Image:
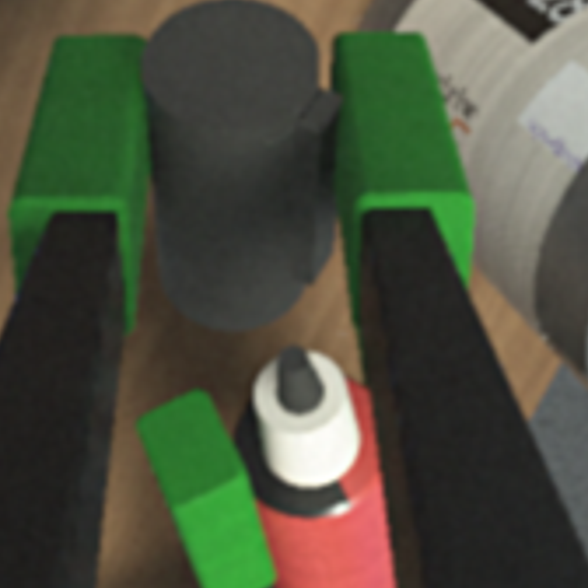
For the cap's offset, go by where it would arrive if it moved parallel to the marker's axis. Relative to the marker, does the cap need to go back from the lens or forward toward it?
Forward toward the lens, 0.9 mm.
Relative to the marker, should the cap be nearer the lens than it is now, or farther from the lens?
Nearer
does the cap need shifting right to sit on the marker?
yes
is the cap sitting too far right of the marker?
no
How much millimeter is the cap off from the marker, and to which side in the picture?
3.9 mm to the left
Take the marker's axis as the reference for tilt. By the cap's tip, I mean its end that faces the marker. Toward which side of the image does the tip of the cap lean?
Left
